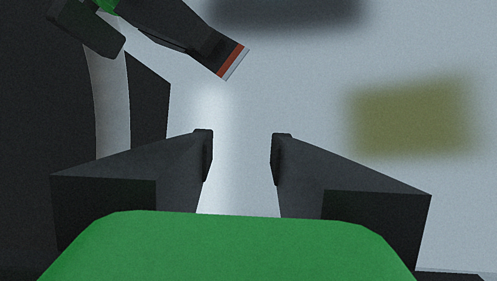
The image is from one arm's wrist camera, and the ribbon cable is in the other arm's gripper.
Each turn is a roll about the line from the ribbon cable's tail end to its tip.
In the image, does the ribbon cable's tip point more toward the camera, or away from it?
Toward
